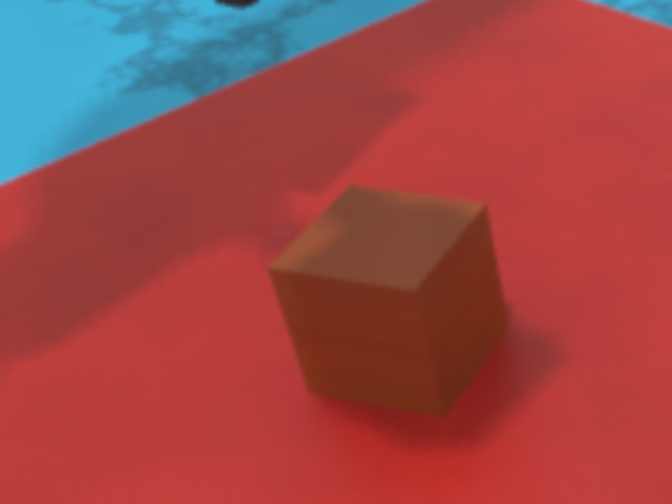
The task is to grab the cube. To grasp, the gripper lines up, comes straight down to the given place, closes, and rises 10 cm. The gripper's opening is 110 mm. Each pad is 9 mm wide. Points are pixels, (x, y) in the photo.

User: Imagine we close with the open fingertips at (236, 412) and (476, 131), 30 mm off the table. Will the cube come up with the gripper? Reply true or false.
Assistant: true
